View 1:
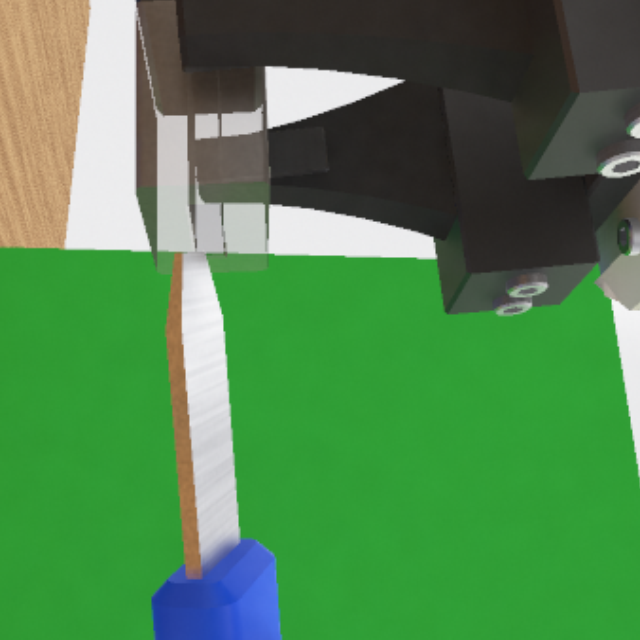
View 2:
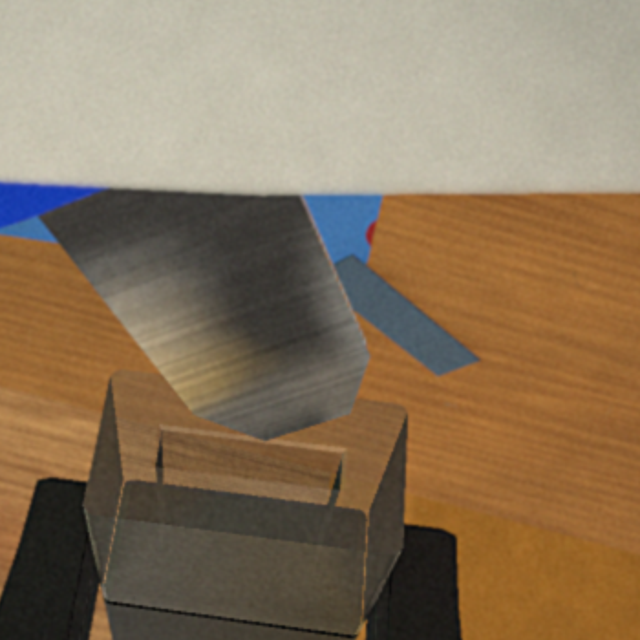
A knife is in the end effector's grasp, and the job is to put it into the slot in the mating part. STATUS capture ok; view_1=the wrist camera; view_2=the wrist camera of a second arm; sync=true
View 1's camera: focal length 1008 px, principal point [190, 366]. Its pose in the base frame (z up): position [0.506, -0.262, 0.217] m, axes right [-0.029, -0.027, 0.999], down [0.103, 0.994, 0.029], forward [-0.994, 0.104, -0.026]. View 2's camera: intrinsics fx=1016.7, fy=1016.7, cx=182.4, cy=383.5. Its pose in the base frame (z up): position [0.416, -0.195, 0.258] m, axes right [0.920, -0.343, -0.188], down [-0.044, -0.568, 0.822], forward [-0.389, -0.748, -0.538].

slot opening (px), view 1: [207, 233]
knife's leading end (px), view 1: [190, 252]
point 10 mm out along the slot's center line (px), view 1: [209, 314]
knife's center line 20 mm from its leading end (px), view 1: [204, 428]
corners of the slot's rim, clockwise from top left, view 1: [188, 206], [220, 204], [224, 257], [196, 258]
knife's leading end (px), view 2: [306, 423]
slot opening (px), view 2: [249, 457]
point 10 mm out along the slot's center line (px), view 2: [256, 399]
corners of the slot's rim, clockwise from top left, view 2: [161, 428], [343, 451], [340, 487], [155, 463]
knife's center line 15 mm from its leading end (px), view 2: [249, 328]
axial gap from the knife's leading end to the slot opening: 4.0 mm
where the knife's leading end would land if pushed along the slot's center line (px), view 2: [301, 444]
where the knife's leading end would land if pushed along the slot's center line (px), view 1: [189, 219]
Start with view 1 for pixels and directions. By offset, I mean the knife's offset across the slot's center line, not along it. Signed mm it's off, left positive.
2.0 mm
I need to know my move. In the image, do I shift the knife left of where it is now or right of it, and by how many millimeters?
Right of it, 2.0 mm
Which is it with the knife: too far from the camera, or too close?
Too close to the camera, 4.2 mm.
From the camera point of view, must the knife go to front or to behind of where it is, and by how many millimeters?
To behind, 4.2 mm
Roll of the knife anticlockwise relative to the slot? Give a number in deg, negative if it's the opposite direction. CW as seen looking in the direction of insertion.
17
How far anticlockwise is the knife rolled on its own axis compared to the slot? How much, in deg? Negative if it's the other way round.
17
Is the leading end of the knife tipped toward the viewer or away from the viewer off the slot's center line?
toward
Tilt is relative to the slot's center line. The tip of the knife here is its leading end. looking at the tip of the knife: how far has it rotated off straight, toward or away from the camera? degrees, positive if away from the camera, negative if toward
-21°
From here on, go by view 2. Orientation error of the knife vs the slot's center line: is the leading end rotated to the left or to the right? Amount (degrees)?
right, 21°
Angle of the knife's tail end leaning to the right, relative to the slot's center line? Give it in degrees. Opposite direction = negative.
-21
